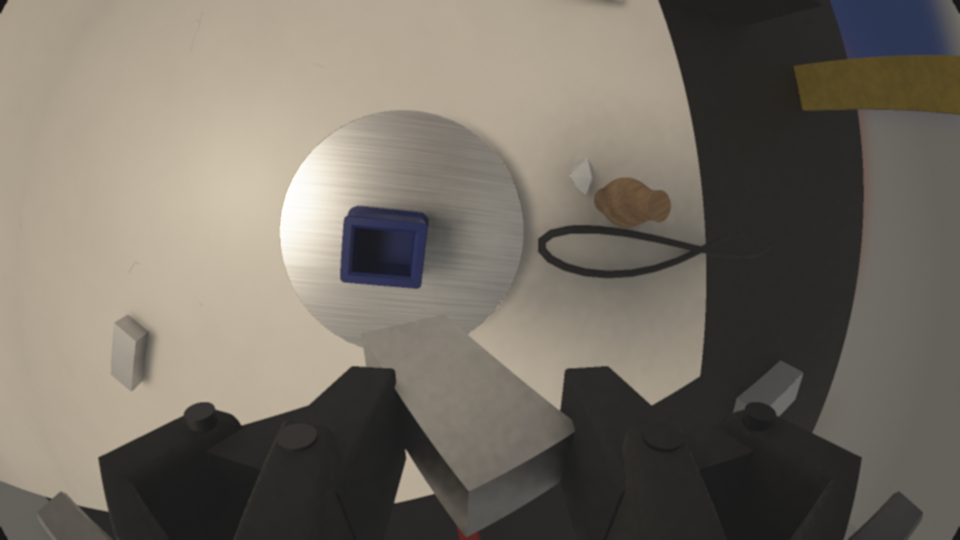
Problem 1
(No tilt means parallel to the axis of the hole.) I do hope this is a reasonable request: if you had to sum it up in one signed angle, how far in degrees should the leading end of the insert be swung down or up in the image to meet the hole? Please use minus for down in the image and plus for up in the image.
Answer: -7°

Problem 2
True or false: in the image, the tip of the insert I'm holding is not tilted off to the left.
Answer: False

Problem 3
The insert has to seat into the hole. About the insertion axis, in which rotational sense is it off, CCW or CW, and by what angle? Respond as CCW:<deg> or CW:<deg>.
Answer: CCW:8

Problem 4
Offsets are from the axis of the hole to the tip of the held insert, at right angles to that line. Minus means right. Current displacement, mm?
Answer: -6 mm

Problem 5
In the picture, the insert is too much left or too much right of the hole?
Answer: Too much right

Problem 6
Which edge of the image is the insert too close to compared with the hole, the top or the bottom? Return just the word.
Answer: bottom
